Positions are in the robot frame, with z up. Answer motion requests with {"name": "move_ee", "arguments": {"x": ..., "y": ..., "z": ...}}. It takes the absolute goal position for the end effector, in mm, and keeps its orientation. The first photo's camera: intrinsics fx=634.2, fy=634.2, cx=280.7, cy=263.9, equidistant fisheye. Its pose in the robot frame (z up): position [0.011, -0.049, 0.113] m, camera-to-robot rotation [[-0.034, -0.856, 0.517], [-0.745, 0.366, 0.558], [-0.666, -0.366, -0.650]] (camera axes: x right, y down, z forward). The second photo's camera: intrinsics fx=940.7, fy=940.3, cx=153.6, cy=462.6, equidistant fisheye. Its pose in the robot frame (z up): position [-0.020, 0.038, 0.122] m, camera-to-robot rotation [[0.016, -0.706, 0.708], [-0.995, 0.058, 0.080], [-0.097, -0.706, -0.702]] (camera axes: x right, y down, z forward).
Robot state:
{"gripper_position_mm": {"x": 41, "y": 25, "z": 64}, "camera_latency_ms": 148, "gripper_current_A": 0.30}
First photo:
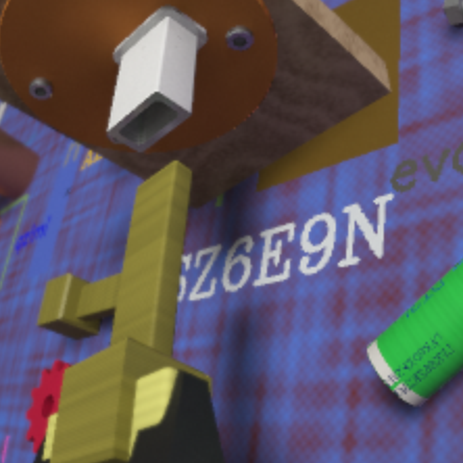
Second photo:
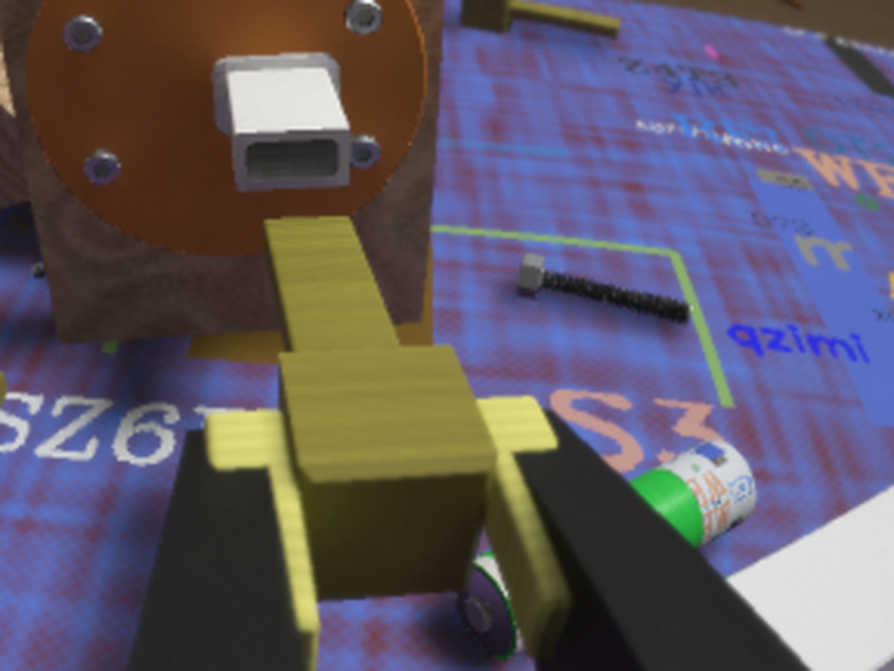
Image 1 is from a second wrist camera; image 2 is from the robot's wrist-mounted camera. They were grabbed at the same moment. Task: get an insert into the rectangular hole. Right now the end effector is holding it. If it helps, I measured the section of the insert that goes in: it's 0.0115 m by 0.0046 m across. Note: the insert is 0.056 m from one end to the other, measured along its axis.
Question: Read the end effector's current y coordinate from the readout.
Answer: 25 mm

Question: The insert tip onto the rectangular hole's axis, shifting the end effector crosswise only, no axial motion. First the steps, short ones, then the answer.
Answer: Now at {"x": 41, "y": 25, "z": 64}
Move by {"x": 0, "y": 0, "z": 5}
x: 41 + 0 = 41
y: 25 + 0 = 25
z: 64 + 5 = 69
Answer: {"name": "move_ee", "arguments": {"x": 41, "y": 25, "z": 69}}
